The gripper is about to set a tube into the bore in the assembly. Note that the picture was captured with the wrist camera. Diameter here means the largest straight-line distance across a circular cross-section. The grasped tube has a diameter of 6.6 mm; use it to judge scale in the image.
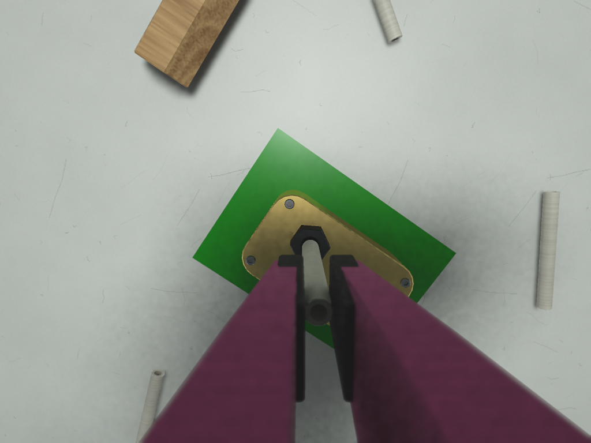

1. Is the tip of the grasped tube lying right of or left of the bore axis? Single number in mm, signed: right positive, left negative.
0
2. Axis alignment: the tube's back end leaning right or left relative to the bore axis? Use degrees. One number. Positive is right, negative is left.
0
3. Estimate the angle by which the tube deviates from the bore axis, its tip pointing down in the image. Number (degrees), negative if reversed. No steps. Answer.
0
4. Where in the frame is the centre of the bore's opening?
(310, 246)
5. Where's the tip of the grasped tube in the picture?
(310, 248)
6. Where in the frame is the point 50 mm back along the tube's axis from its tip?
(316, 295)
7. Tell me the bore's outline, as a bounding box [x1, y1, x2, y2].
[301, 238, 319, 255]
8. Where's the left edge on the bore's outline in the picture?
(301, 246)
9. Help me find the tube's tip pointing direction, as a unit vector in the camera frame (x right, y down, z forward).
[0.00, -0.16, 0.99]
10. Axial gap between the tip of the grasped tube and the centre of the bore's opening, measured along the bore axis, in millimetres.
Unclear from nearly end-on: roughly 0 to 12 mm. A look from the side would help.
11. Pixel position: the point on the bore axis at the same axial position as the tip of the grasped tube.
(310, 248)
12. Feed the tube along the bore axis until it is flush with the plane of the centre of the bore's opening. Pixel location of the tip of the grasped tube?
(310, 246)
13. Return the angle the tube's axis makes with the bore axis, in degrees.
0 degrees
